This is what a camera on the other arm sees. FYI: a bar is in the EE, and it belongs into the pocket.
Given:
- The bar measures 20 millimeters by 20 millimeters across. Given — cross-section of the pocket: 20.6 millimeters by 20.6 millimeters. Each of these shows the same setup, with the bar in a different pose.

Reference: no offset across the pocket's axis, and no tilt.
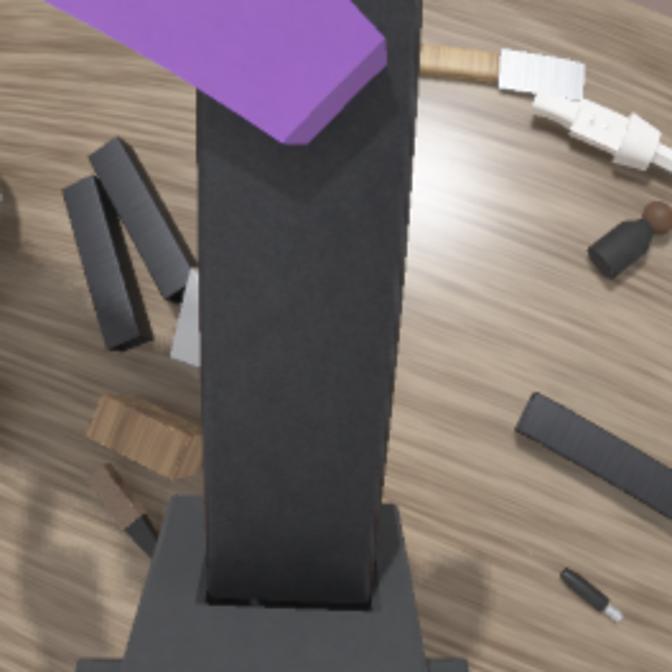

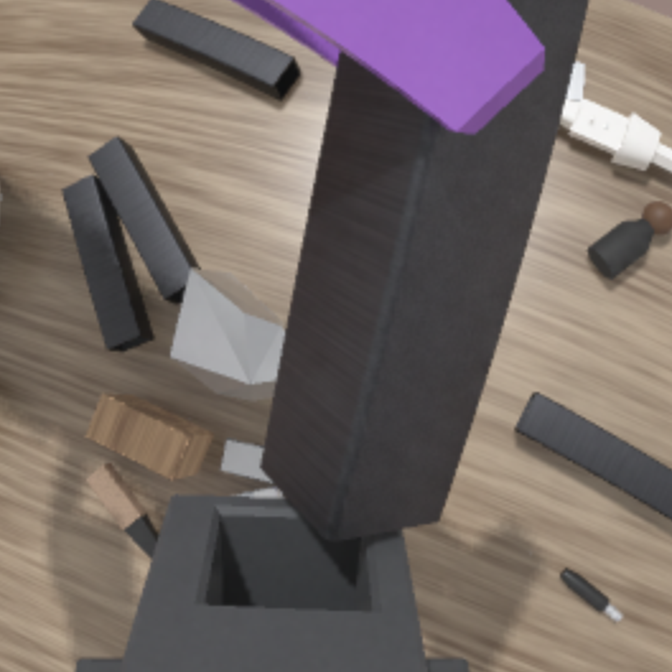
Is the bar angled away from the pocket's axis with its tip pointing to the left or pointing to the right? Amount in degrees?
left, 9 deg

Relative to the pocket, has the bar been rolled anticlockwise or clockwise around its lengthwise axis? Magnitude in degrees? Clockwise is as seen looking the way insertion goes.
anticlockwise, 31 deg

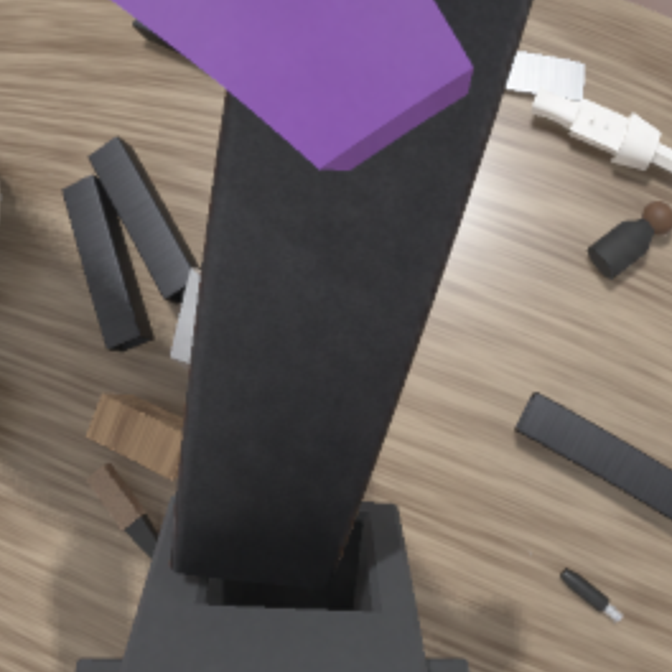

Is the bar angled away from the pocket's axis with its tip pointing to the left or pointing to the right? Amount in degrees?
left, 9 deg

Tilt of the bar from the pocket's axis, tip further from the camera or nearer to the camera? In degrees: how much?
further, 15 deg

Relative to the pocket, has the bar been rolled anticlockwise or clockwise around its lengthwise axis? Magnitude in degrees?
anticlockwise, 3 deg

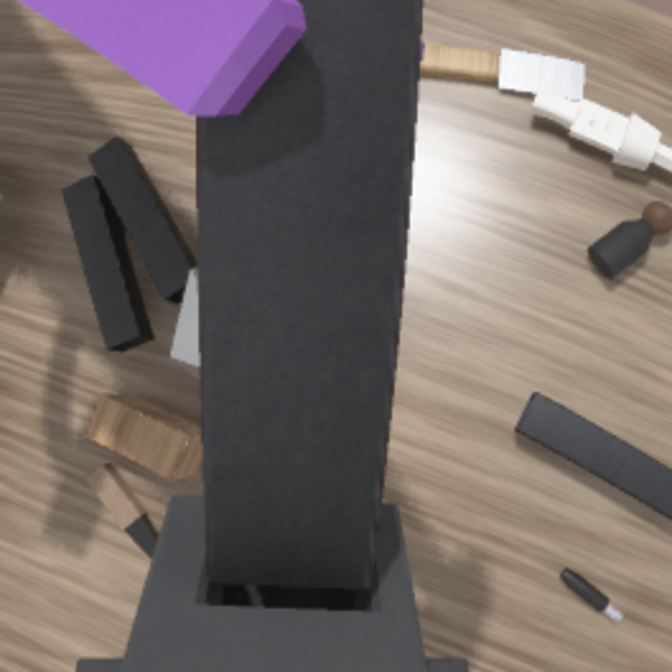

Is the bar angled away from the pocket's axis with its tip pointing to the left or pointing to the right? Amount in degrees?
0 deg

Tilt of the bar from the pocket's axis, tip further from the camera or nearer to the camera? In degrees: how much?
0 deg

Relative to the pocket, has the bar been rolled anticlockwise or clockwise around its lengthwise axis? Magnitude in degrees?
0 deg

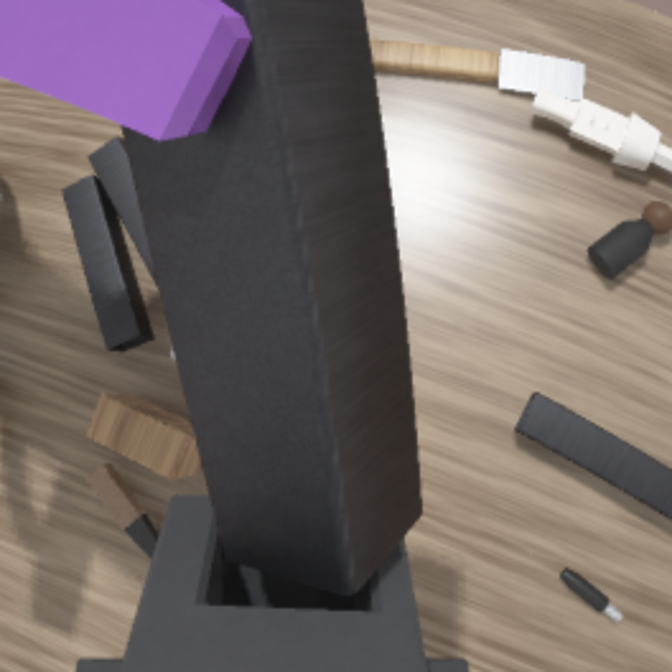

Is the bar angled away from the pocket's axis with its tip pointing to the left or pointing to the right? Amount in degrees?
right, 11 deg

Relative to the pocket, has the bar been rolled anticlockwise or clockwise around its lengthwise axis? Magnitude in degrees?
clockwise, 33 deg

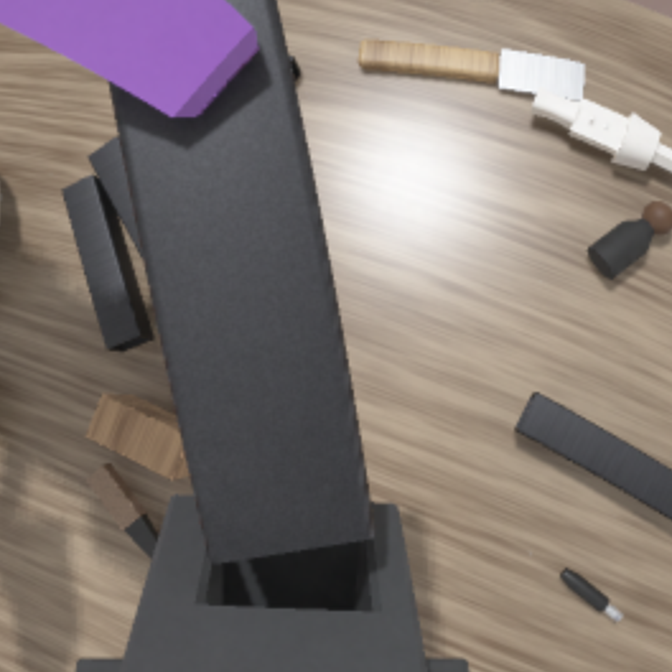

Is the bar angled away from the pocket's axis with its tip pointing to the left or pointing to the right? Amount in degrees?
right, 12 deg

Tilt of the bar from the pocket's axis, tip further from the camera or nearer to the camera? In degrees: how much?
nearer, 15 deg

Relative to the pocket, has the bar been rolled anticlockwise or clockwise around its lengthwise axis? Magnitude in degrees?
anticlockwise, 1 deg

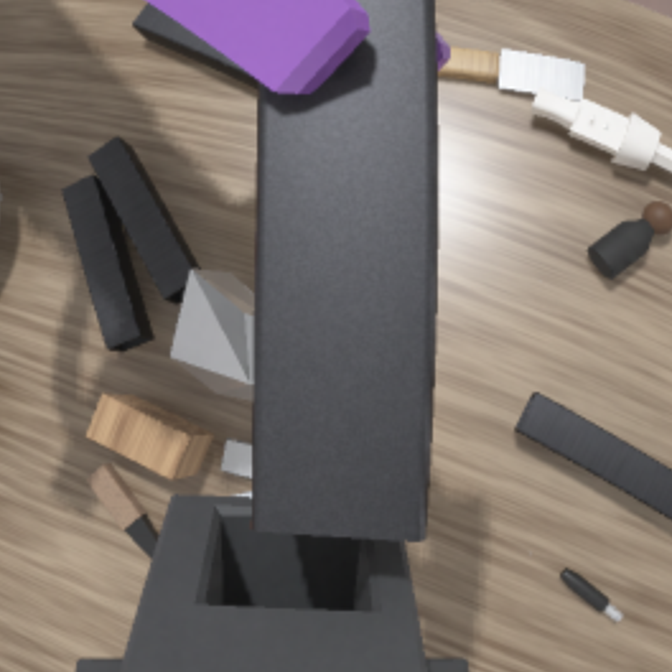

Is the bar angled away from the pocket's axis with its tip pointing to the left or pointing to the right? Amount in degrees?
right, 2 deg

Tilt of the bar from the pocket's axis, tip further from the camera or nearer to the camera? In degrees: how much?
nearer, 20 deg

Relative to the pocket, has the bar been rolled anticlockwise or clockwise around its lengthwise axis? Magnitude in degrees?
clockwise, 10 deg

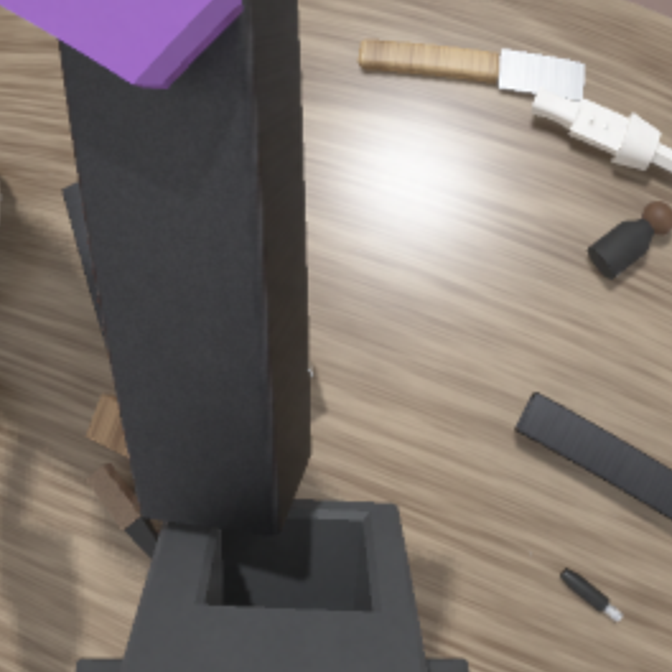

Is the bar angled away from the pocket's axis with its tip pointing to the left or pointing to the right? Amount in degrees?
right, 4 deg

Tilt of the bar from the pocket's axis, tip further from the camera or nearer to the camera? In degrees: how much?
further, 8 deg

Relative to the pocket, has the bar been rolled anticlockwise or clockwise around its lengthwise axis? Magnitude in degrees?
clockwise, 13 deg
